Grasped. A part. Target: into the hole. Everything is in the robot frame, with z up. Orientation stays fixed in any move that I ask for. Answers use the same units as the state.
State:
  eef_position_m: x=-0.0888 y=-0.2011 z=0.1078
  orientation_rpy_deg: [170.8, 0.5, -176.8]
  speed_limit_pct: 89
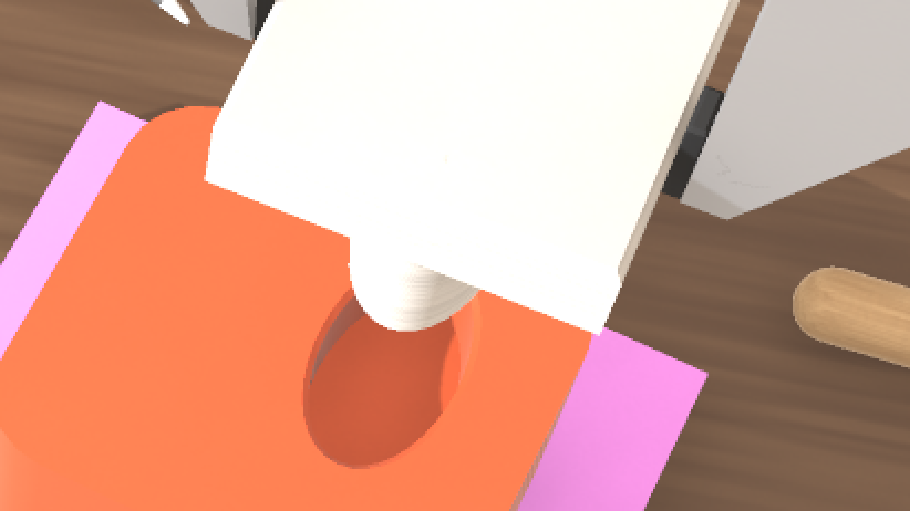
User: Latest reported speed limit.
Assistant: 89%
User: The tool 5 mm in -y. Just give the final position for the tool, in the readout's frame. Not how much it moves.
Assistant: x=-0.0888 y=-0.2061 z=0.1078
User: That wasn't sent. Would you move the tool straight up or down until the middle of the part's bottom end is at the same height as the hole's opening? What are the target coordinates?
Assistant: x=-0.0888 y=-0.2011 z=0.0731
